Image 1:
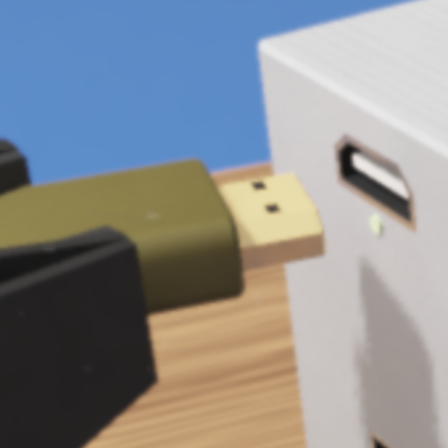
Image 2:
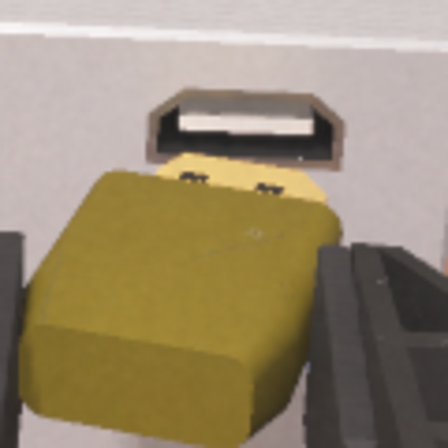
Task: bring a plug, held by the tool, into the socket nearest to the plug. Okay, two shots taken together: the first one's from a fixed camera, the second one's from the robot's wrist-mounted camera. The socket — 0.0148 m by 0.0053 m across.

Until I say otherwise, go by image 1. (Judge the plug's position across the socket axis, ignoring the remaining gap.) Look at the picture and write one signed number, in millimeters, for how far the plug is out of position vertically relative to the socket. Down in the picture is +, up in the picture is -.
+1.0 mm
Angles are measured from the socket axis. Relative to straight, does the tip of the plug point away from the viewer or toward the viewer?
toward
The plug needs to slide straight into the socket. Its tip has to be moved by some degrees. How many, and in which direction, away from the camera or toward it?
12.8 degrees, away from the camera.
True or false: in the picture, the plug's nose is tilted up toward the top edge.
False
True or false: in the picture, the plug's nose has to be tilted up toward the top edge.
True
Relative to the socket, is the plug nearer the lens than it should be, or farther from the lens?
Farther
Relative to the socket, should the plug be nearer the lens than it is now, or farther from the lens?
Nearer
